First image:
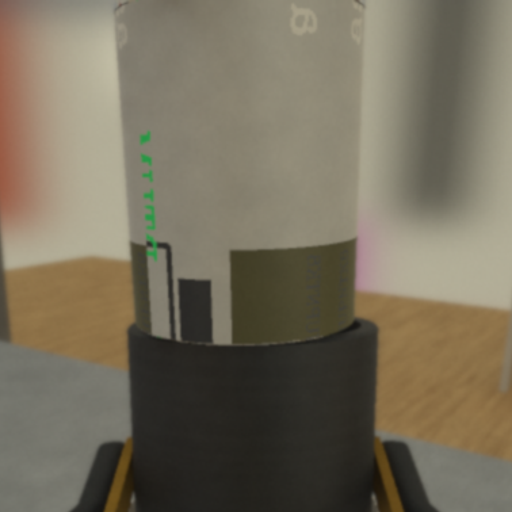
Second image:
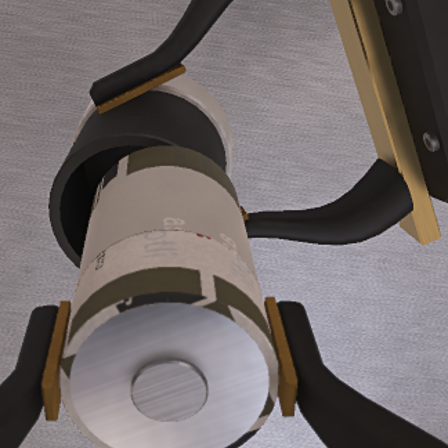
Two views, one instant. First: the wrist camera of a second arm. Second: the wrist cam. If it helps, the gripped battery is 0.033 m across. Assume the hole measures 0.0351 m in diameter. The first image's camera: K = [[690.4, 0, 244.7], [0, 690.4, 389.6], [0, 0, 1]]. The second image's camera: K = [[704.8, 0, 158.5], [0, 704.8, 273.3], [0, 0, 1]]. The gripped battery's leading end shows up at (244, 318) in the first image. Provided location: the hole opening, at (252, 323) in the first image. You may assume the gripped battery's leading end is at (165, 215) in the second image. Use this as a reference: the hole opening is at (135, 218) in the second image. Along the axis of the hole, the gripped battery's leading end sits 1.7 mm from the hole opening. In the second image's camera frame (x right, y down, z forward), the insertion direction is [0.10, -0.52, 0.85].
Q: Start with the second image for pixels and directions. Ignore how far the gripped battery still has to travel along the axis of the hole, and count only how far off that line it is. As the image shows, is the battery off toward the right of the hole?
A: Yes
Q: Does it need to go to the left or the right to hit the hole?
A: left
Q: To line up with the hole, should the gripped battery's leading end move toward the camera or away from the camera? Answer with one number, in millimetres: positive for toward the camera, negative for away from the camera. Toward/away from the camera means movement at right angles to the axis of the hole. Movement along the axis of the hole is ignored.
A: -3
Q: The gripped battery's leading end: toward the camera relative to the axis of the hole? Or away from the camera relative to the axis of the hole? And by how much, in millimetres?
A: Toward, 3 mm
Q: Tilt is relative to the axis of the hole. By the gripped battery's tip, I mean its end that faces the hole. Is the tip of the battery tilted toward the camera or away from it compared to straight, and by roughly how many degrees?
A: Away from the camera, 3°
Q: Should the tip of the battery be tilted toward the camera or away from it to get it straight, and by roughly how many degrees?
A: Toward the camera, 3°
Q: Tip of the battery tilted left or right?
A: Left
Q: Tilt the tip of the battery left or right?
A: Right
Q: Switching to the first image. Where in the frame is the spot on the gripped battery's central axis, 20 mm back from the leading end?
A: (242, 181)
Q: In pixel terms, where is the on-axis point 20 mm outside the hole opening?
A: (252, 196)
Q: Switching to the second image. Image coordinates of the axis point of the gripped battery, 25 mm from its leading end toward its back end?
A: (166, 269)
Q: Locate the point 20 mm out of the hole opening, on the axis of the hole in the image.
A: (123, 262)
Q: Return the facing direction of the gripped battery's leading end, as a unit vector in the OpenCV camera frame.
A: [0.00, -0.49, 0.87]
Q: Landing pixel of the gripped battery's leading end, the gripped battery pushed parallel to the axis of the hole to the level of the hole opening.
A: (166, 212)
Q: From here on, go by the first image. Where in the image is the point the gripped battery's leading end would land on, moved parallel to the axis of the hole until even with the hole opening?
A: (244, 329)
